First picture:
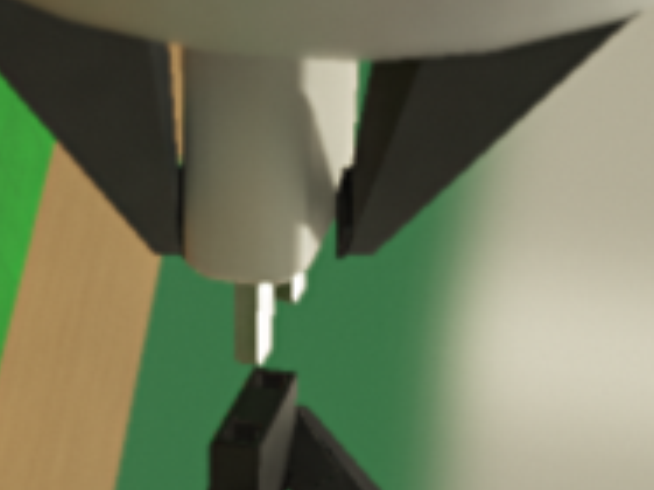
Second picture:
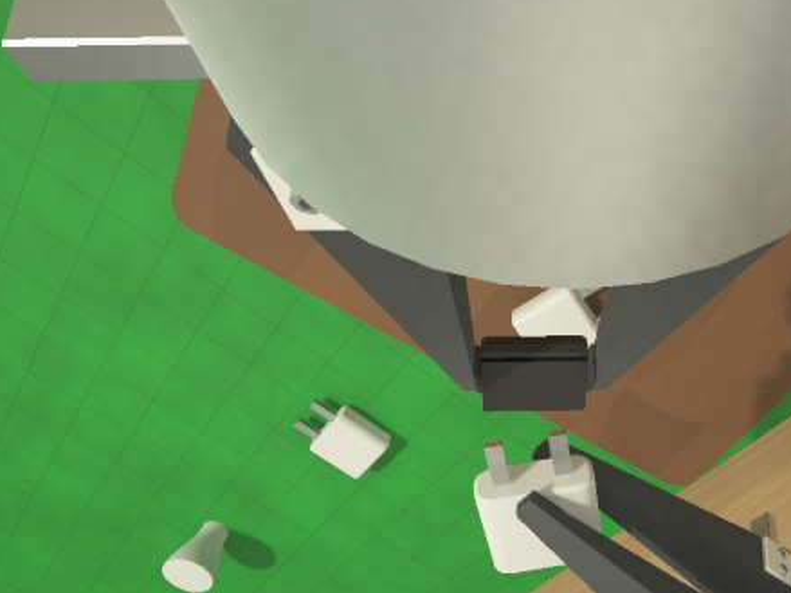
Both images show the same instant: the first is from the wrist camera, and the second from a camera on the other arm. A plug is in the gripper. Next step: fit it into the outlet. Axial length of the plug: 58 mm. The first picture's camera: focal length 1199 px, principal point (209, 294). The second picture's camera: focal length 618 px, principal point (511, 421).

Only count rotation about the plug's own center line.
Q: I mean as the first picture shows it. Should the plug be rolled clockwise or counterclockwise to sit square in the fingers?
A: Counterclockwise
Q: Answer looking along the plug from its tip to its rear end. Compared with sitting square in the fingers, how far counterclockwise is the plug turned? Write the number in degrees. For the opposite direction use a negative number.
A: +17
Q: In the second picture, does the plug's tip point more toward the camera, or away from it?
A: Toward
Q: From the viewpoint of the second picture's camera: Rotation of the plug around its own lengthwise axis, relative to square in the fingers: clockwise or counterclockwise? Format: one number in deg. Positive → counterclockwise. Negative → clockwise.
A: +17
